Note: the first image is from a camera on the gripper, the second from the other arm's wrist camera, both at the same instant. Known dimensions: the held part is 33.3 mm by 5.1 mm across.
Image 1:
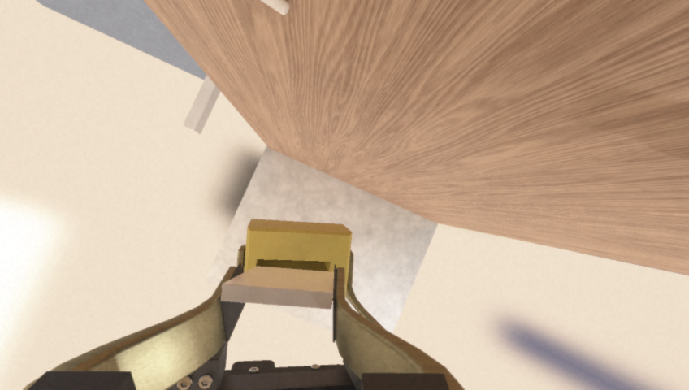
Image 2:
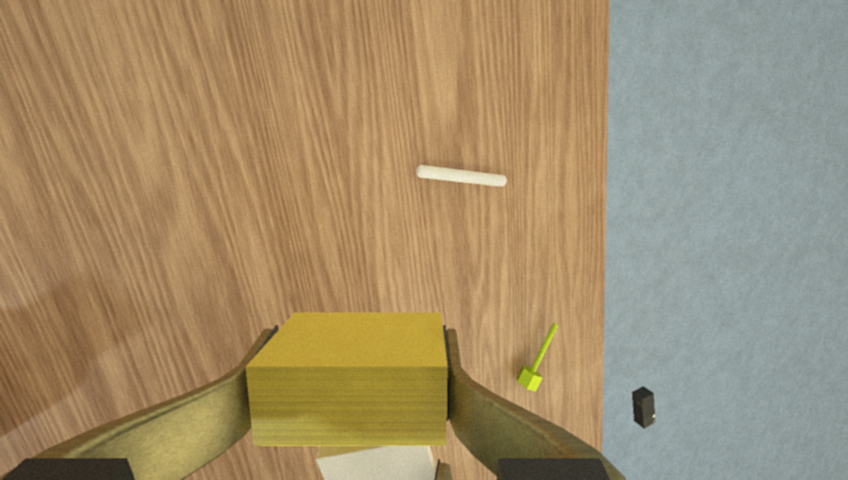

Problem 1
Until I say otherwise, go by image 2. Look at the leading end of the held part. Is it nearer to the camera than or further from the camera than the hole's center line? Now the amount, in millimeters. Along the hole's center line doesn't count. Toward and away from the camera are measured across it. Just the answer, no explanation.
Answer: 0.0 mm

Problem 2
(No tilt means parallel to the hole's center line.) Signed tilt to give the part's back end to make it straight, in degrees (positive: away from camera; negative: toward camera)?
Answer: -7°

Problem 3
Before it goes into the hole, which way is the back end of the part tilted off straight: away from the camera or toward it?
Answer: The back end is tilted 7° away from the camera.

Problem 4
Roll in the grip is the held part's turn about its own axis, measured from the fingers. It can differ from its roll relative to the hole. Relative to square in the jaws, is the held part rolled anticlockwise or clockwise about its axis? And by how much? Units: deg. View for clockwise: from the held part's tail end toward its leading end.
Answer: 4° clockwise

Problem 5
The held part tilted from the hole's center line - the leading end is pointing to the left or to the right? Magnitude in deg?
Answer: 14° left

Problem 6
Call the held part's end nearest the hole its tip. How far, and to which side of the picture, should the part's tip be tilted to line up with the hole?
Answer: 14° to the right

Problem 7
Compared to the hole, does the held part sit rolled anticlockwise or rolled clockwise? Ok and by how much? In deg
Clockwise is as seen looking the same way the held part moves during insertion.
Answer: 0°

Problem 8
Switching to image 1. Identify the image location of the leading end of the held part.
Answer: (295, 275)

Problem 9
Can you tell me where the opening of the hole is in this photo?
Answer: (293, 266)

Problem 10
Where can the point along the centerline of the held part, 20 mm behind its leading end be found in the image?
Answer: (287, 284)

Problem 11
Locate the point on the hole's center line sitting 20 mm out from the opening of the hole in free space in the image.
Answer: (296, 282)

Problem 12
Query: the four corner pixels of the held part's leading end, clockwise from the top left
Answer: (256, 265), (335, 272), (334, 284), (255, 278)

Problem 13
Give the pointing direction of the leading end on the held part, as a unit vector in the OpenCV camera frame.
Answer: [-0.01, 0.09, 1.00]

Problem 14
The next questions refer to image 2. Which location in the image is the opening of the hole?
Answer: (369, 407)

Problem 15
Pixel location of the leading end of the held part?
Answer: (370, 442)

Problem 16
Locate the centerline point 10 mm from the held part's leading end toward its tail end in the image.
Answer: (378, 465)

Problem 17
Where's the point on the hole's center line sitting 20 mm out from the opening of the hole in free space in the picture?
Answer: (371, 465)

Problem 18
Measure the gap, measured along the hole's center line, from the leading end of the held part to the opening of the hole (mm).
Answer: 11.8

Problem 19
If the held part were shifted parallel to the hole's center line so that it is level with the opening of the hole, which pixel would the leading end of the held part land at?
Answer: (369, 407)

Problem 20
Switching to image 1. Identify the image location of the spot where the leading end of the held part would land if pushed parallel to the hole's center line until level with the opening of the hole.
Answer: (293, 266)

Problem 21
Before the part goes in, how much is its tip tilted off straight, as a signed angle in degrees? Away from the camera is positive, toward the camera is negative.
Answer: +12°

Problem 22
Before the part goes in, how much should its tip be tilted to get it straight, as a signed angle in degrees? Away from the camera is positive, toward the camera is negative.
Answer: -12°
